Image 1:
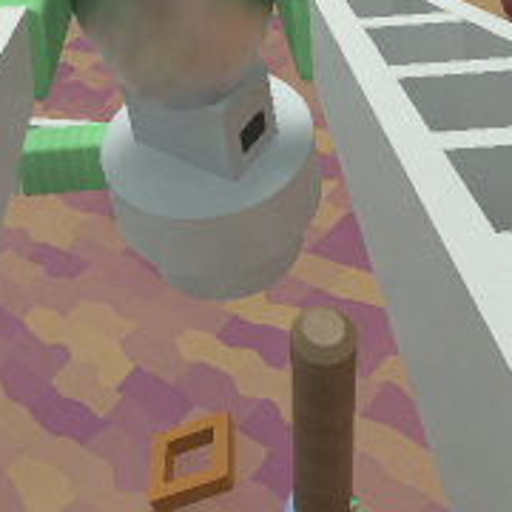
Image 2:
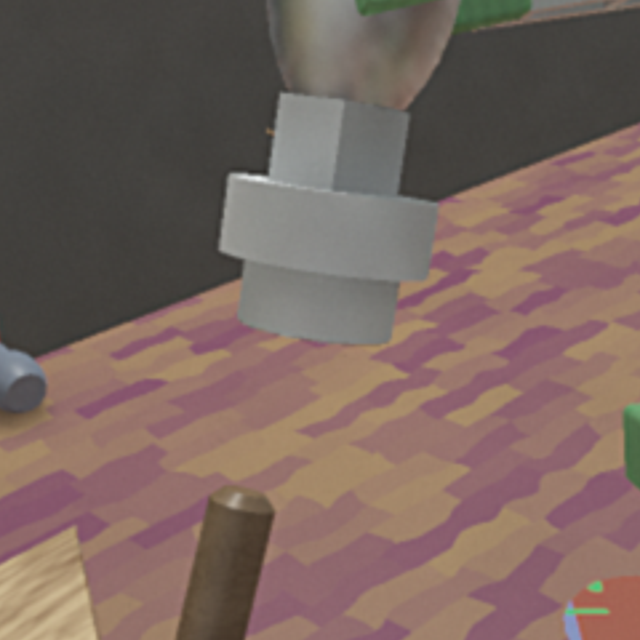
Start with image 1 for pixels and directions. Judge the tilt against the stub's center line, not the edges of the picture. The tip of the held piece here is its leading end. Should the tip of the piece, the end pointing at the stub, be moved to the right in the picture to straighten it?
No
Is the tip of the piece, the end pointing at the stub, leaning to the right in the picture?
Yes
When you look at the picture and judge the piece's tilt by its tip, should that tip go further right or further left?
The tip should go further left.
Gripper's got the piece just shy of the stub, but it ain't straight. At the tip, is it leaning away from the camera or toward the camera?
Toward
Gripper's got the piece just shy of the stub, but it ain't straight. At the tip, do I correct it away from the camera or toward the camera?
Away
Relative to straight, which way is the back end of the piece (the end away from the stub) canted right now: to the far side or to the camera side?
Far side
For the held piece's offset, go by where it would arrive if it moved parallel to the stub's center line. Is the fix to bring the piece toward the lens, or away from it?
Away from the lens, 4 mm.
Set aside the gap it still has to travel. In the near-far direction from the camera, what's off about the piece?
It's too near the camera.
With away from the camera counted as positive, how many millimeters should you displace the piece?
4 mm
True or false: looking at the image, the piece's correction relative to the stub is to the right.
True
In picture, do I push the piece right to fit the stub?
Yes
